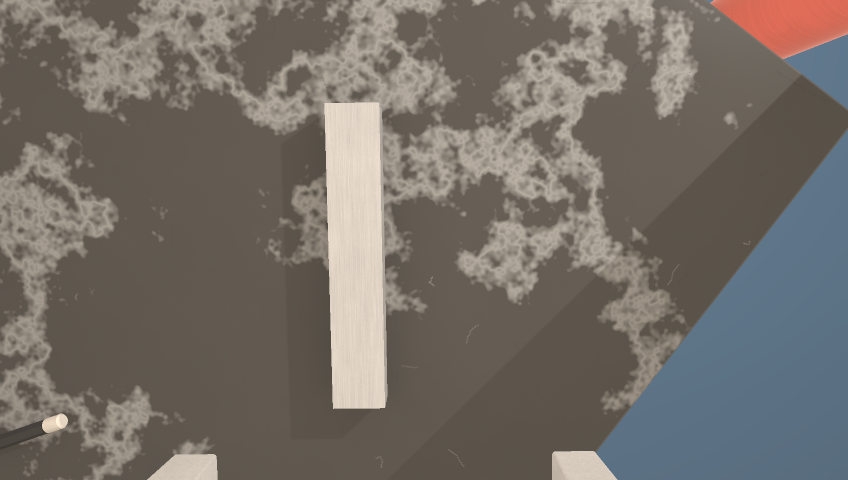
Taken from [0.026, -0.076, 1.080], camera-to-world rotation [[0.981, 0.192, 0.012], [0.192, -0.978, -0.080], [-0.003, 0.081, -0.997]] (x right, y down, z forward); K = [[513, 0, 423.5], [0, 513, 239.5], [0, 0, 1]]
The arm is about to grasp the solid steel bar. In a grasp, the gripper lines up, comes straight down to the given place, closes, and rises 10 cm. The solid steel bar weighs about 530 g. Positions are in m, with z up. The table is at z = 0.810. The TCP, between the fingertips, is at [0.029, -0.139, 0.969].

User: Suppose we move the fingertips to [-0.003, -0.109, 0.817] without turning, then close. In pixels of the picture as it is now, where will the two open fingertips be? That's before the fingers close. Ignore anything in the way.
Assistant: [283, 252] and [430, 250]

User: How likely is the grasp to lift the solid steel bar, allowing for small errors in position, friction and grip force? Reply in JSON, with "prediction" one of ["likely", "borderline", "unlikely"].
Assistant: {"prediction": "likely"}

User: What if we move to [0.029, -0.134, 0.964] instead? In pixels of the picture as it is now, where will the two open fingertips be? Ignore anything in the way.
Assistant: [228, 447] and [551, 445]

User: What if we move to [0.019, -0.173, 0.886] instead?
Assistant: [263, 437] and [456, 436]
